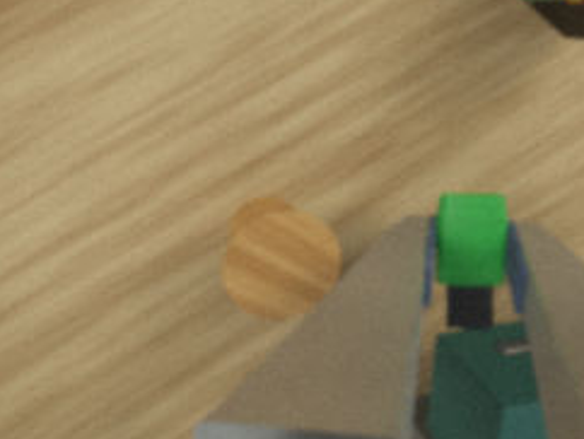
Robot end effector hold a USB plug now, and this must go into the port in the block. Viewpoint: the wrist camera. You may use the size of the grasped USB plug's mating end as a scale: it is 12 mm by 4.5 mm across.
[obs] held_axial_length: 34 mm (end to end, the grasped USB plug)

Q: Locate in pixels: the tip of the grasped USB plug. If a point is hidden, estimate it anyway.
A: [469, 326]
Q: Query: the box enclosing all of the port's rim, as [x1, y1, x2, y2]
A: [494, 338, 542, 354]
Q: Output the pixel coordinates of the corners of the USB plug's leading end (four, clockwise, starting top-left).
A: [446, 322], [491, 323], [492, 329], [446, 328]
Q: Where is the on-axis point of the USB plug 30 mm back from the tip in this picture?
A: [471, 212]
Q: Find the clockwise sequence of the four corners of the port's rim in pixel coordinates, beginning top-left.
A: [494, 344], [531, 338], [542, 347], [503, 354]
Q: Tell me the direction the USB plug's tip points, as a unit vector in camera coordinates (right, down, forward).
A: [0.00, 0.98, 0.21]
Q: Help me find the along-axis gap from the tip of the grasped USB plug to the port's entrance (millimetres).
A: 10.9 mm
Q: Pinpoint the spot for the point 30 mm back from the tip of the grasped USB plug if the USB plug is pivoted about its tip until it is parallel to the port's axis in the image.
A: [481, 217]
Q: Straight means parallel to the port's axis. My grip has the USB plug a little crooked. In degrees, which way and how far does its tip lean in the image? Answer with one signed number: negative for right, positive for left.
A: -5°
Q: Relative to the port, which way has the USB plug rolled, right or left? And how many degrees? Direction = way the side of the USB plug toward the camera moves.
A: left, 26°
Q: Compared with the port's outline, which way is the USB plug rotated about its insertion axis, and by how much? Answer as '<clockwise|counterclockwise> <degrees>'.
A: clockwise 26
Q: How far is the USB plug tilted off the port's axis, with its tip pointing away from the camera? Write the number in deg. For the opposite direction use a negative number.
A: -9
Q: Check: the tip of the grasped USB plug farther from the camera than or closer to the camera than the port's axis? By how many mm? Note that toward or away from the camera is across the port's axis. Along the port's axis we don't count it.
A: closer, 13.0 mm
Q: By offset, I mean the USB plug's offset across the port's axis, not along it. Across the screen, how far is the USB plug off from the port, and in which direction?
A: 13.8 mm to the left
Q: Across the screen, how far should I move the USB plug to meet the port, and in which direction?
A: 13.8 mm to the right
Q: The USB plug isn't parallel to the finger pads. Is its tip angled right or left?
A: right
